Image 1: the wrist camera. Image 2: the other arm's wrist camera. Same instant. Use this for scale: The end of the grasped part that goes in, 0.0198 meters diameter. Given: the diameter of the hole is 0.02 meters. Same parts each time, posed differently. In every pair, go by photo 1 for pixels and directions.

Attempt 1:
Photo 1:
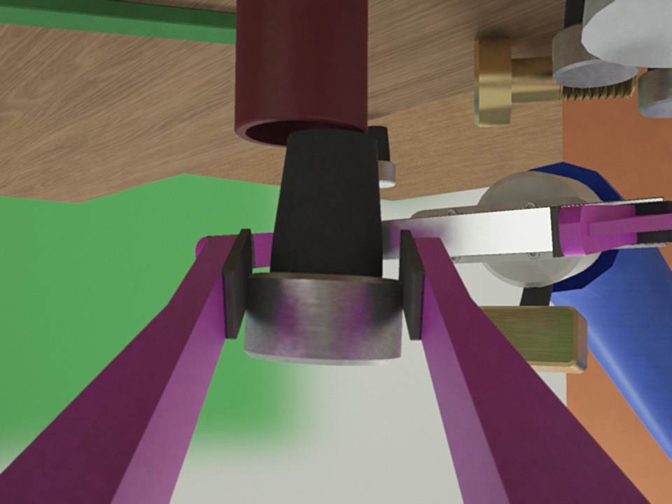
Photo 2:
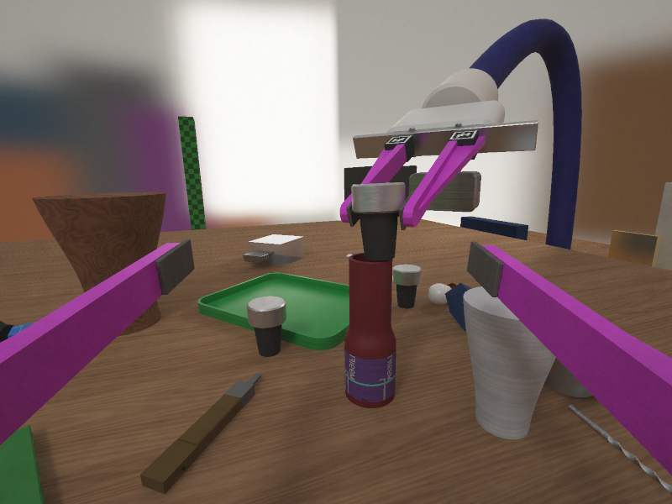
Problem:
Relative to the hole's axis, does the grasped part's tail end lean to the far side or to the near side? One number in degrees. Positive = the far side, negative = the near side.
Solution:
0

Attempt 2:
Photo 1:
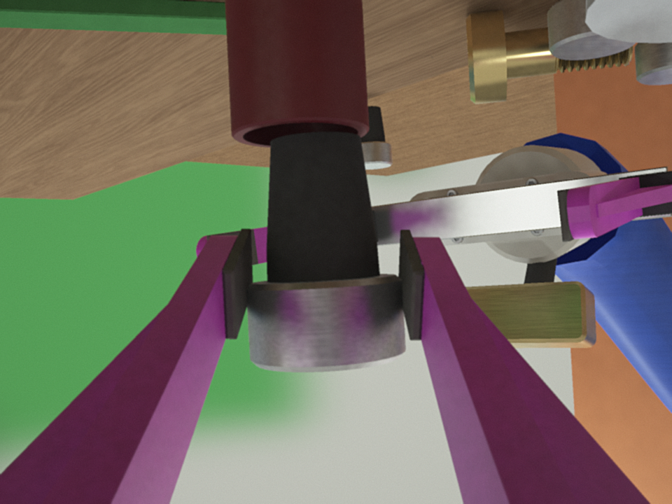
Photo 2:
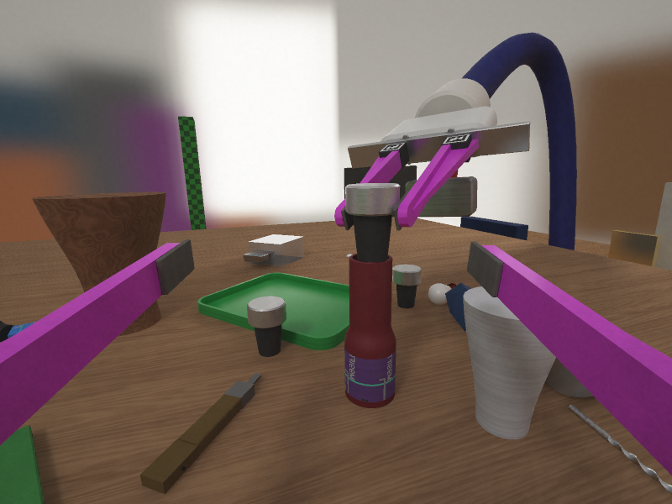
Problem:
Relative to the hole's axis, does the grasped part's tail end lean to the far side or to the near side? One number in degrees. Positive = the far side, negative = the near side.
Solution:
2

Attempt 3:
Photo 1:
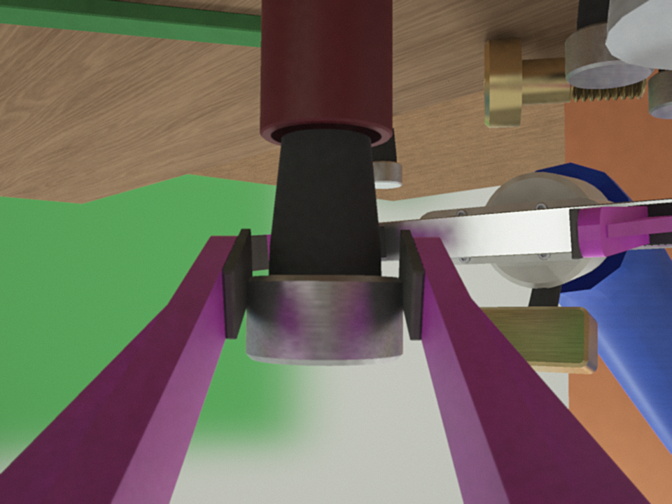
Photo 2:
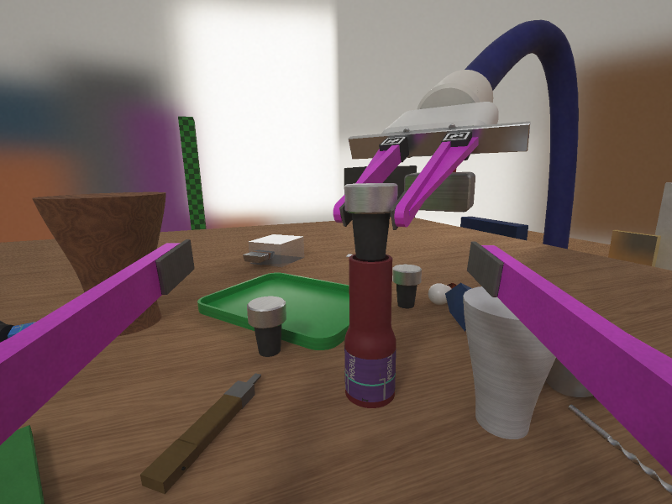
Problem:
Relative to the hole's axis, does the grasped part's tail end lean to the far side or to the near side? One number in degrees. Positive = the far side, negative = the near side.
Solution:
0

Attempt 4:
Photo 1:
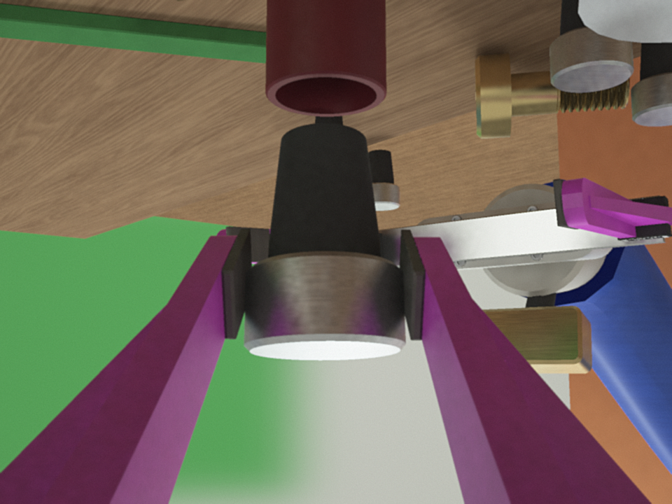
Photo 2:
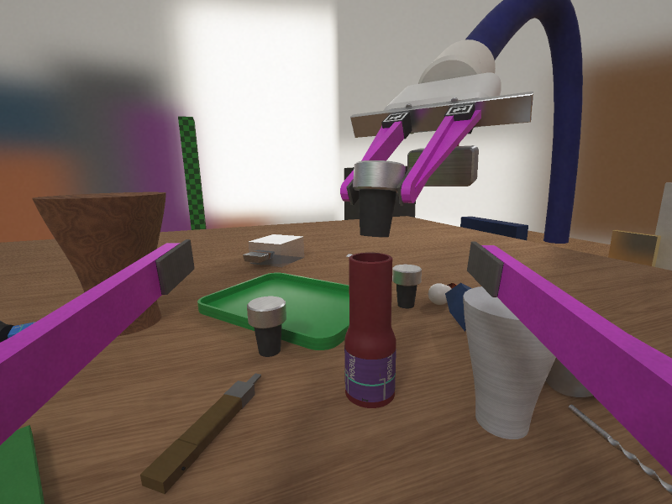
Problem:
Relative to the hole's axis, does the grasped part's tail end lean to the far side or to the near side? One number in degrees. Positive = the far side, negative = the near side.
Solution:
-8

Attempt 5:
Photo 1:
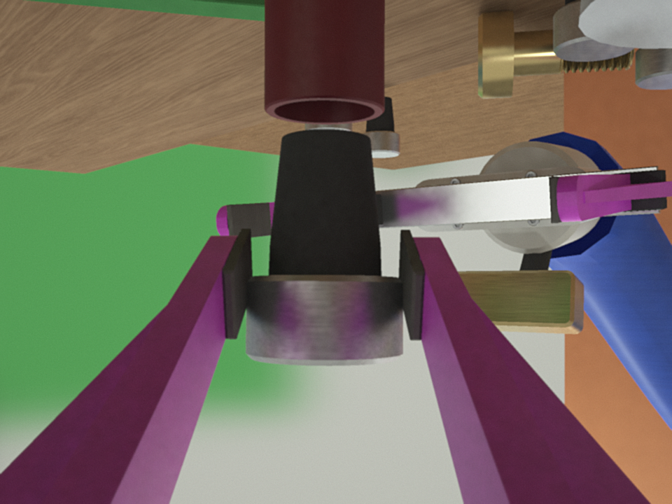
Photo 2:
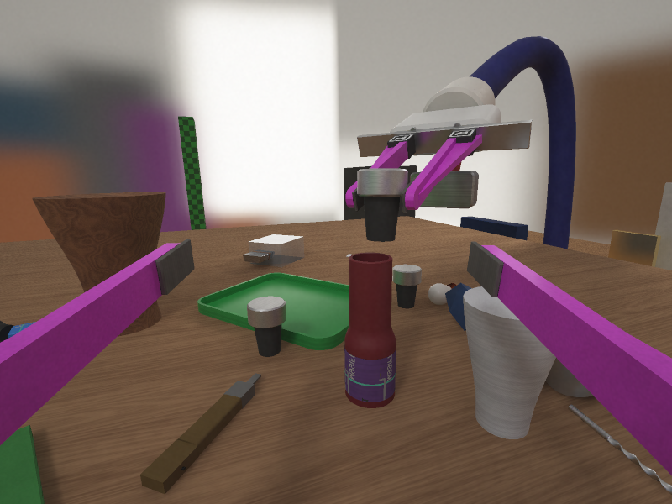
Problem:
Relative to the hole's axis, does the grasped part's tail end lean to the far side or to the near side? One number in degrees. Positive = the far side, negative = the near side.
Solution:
-3

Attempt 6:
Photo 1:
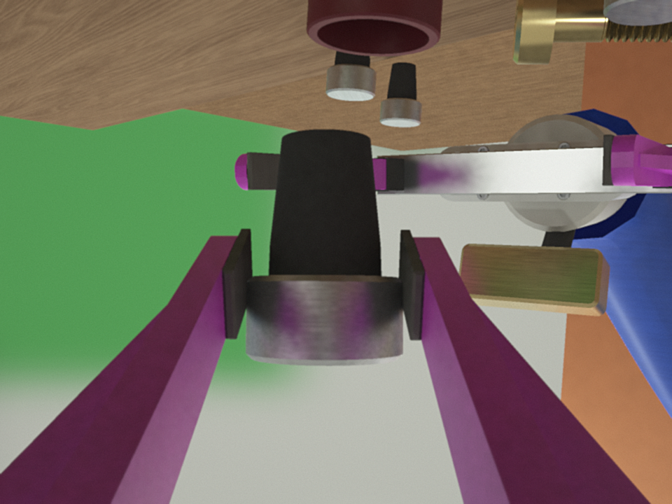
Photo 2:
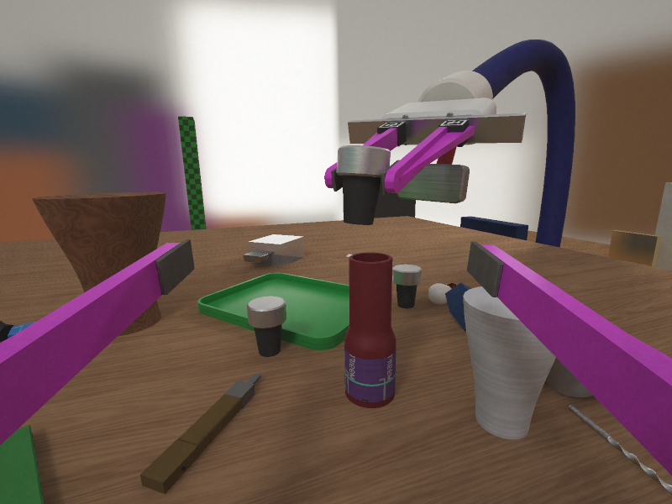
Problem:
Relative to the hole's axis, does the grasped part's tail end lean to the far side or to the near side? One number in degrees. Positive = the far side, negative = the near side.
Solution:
-4
